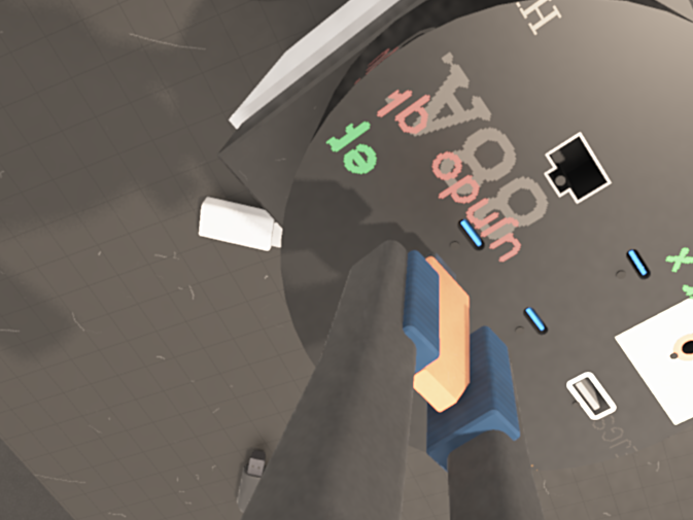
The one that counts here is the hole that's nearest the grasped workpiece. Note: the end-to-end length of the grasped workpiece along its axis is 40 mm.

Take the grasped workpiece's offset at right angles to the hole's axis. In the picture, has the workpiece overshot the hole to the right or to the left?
It has overshot to the left.

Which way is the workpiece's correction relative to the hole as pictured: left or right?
Right

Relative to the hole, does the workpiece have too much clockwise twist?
No.

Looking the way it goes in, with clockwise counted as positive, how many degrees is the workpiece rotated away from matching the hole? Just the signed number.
-4.4

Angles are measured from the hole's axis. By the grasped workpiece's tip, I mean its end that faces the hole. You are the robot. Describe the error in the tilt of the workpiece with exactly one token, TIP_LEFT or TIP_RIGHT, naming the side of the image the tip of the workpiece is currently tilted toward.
TIP_RIGHT

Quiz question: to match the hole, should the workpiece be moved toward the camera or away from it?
Toward it

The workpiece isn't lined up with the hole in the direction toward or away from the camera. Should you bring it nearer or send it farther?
Nearer

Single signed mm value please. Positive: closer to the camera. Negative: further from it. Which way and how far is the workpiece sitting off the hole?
-2
